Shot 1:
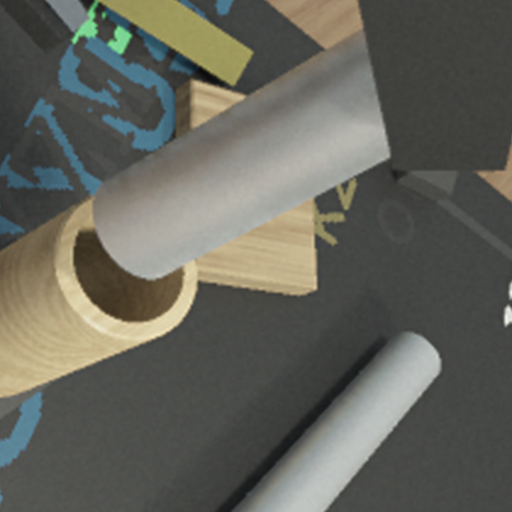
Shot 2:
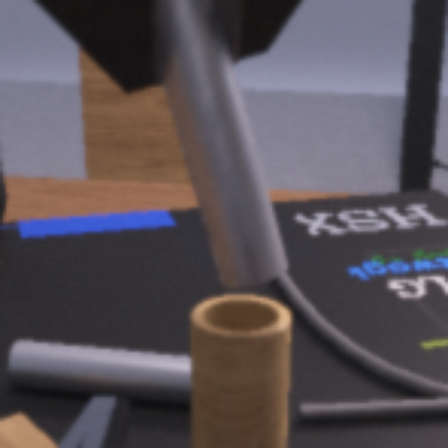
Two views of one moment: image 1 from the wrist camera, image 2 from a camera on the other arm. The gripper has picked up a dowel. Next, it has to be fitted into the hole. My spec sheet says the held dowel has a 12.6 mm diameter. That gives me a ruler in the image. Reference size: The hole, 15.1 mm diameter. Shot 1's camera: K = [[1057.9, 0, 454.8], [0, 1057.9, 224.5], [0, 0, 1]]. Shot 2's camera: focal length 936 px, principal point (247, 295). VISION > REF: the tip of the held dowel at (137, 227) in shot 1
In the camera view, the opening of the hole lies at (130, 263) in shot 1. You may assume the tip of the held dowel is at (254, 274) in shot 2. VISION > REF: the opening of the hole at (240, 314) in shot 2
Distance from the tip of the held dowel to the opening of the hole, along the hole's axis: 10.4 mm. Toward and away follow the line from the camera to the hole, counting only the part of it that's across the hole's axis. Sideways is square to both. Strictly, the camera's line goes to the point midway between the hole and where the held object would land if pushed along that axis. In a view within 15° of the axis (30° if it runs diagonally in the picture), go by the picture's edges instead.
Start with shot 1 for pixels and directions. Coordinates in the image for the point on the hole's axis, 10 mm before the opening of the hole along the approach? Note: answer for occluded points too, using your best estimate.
(173, 241)
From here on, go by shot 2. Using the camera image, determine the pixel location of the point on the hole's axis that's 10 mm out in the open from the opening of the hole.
(240, 267)
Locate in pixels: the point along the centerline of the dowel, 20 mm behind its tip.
(225, 171)
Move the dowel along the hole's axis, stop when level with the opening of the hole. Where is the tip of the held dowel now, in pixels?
(253, 324)
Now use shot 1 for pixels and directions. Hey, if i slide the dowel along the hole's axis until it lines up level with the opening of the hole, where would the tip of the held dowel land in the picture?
(93, 251)
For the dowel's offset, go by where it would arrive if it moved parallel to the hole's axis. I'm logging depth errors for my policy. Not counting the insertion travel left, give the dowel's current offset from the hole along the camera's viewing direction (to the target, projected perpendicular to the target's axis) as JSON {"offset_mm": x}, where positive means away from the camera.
{"offset_mm": -3.7}
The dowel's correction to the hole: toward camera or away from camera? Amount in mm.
Away from camera, 3.7 mm.
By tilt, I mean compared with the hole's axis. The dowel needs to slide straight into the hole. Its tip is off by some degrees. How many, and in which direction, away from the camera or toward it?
16.2 degrees, toward the camera.
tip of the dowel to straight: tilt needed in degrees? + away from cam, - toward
+16.2°
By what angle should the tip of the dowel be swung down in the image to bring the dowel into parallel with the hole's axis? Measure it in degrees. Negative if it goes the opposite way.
-0.7
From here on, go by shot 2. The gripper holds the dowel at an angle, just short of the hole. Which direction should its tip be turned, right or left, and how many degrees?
Left, 15.7 degrees
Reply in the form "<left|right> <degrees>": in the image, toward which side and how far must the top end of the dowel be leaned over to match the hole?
right 15.7
